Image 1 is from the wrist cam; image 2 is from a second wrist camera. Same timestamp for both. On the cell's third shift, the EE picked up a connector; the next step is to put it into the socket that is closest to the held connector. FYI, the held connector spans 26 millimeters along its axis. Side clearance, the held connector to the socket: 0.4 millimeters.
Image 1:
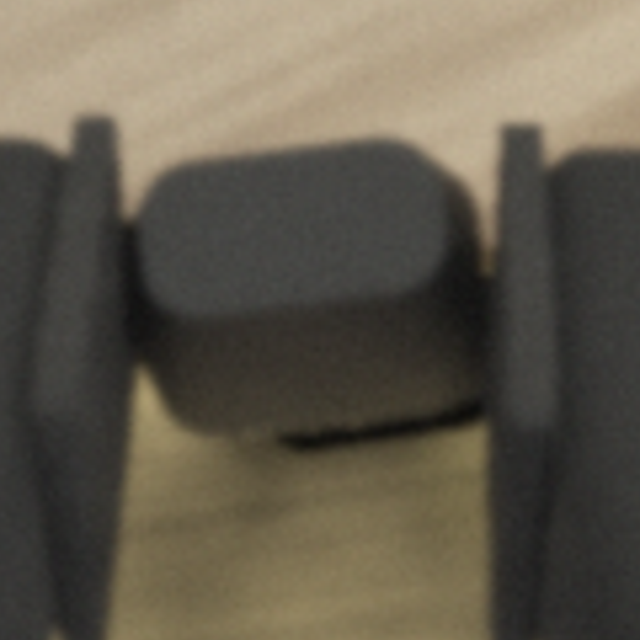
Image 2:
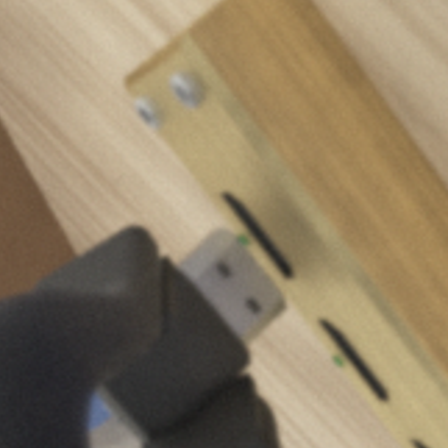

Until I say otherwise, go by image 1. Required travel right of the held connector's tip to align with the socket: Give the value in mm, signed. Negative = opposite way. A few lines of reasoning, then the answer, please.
Tip at (331, 387), socket at (380, 397)
Gap along the axis ≈ 3.1 mm
Pushed straight in, it lands at (333, 403)
Its miss has a component of 47.5 px left
Scale that way ≈ 17.87 px/mm
Offset = 47.5 / 17.87 = 2.7 mm
=> +2.7
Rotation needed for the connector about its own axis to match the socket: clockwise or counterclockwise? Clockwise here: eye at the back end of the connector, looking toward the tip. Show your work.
Across its tip, its midline runs from (204, 403) to (458, 371)
Matched to the socket, that would run from (205, 407) to (458, 367)
So it's rolled about 2° clockwise
=> counterclockwise
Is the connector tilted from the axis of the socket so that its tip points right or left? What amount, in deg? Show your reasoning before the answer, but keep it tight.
Tip at (331, 387)
20 mm back along its center line: (302, 270)
If it were straight, that would be at (317, 268)
The difference has a component of 15.2 px left
At about 21.45 px/mm, that's 15.2 / 21.45 = 0.7 mm
Its back end leans asin(0.7 / 20) = 2° that way, so its tip points right
=> right, 2°
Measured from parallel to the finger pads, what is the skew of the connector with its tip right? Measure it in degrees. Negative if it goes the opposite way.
+3
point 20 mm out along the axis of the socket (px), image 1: (375, 282)
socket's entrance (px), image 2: (260, 235)
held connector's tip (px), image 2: (255, 266)
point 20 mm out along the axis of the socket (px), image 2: (148, 334)
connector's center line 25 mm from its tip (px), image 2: (118, 397)
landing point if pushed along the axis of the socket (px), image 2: (272, 251)
